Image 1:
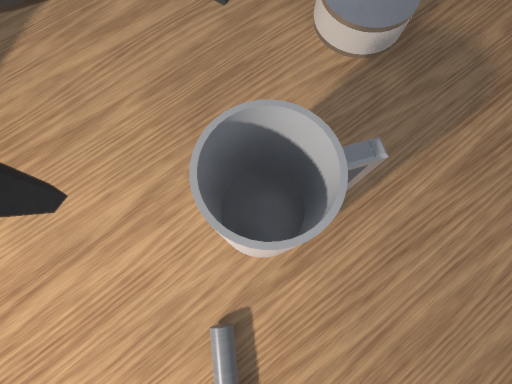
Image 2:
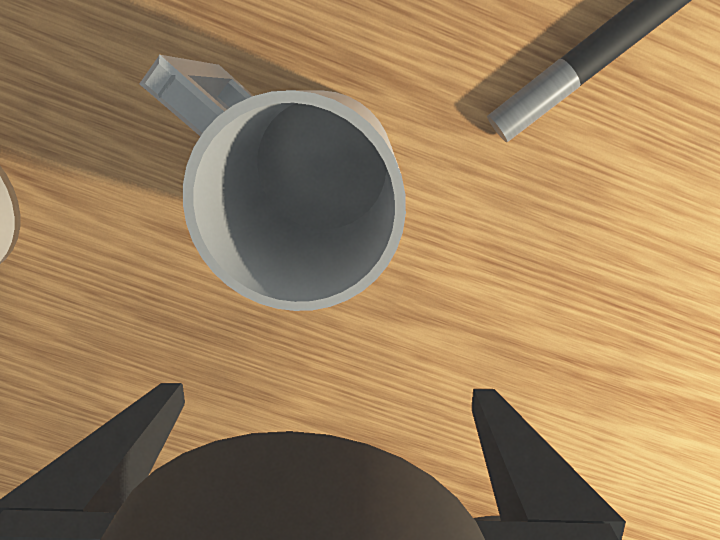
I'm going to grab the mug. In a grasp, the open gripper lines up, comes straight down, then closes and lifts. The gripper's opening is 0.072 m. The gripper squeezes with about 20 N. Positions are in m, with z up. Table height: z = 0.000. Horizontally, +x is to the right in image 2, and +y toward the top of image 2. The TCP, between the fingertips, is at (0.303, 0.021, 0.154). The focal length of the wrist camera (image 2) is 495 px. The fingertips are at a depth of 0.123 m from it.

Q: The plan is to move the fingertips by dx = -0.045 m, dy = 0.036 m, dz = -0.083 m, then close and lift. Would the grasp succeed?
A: Yes.
